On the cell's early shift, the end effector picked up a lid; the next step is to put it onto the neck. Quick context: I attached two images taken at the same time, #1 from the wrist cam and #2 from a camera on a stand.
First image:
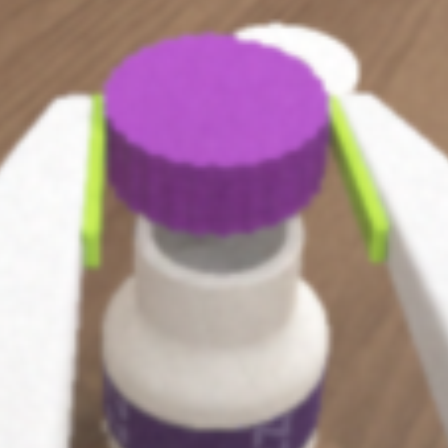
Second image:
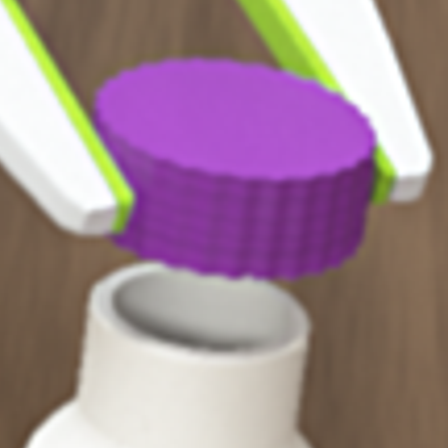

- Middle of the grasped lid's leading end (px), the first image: (215, 164)
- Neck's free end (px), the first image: (219, 228)
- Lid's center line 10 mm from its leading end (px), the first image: (216, 103)
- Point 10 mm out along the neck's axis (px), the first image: (221, 170)
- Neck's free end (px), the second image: (200, 309)
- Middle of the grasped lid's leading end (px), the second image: (223, 217)
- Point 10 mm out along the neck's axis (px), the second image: (212, 220)
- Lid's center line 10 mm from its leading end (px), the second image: (235, 127)
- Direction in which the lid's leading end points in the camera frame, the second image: [-0.11, 0.93, 0.35]
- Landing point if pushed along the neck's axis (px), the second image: (210, 311)
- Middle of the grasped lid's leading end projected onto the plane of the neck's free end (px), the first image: (212, 225)
